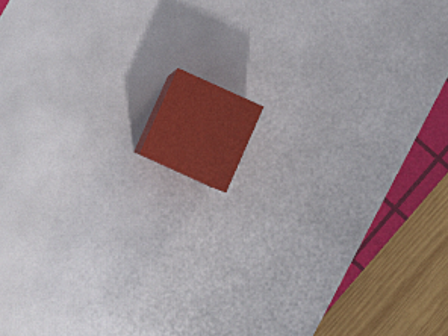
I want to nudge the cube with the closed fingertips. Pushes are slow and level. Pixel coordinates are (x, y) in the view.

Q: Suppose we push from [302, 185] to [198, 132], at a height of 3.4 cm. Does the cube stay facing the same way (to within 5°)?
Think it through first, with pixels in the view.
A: In the view, it goes mostly left.
The center of mass is at [195, 130].
The push's line passes through the center of mass.
Pushing left, through the center of mass, slides it with almost no turn.
Answer: Yes.
